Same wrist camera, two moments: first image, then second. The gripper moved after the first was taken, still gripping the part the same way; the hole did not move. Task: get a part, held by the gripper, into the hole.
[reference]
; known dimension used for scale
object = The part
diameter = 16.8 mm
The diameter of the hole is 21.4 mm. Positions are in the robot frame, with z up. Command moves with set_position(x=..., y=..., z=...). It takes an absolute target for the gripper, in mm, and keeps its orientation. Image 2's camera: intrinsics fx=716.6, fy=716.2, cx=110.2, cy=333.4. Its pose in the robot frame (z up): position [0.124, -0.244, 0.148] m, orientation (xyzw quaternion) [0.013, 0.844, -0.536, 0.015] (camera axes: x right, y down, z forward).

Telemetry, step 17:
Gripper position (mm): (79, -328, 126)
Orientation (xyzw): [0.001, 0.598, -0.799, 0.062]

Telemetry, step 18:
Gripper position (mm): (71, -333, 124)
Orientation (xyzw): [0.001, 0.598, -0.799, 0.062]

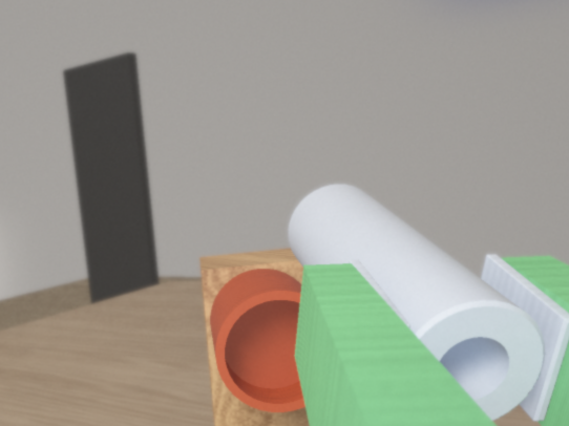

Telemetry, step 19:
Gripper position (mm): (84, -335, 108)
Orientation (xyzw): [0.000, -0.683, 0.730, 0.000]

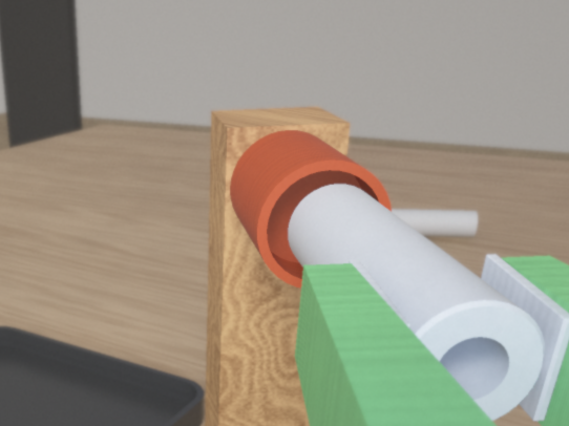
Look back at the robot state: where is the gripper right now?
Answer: (84, -335, 108)
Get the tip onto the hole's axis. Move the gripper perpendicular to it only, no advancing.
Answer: set_position(x=85, y=-335, z=108)
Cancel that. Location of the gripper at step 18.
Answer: (71, -333, 124)
